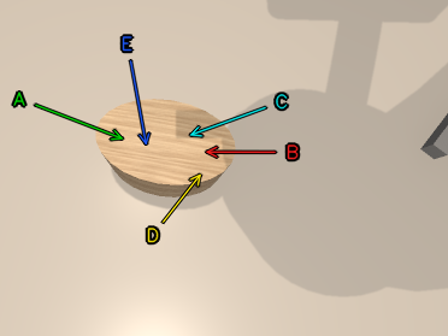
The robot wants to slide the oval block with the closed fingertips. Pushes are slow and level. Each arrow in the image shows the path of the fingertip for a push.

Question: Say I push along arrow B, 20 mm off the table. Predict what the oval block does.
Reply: It slides along with almost no turn.
